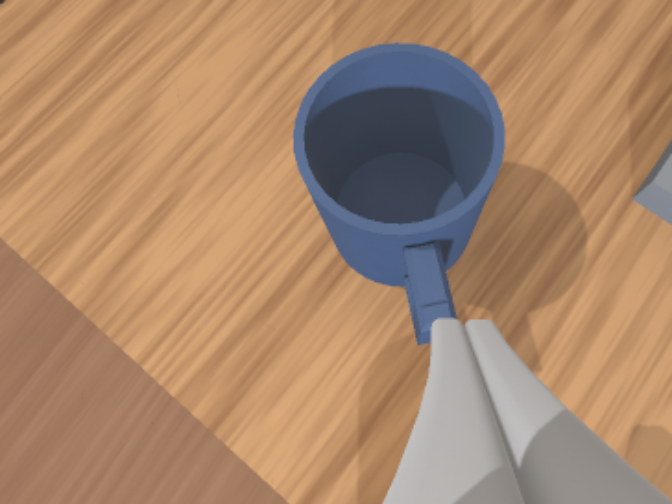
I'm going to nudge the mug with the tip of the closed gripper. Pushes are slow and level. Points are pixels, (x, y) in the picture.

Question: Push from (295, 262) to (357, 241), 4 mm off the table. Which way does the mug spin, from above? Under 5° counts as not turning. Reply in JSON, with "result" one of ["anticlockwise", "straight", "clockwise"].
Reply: {"result": "straight"}
